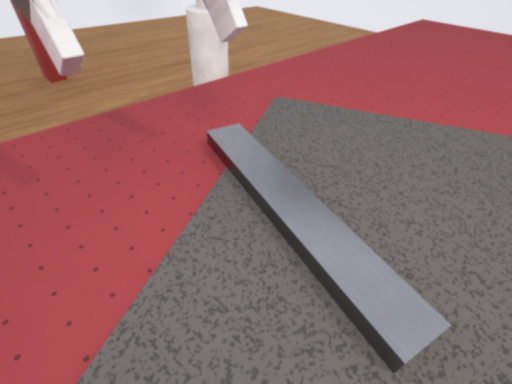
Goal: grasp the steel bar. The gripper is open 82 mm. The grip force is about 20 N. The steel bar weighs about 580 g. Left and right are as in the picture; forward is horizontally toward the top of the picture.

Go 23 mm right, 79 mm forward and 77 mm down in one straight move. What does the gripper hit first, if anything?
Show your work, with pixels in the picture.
Path of the gripper's tip: [167, 47] to [228, 116]
Height above the table: 91 mm to 14 mm
Nothing is in the way.
Answer: Nothing
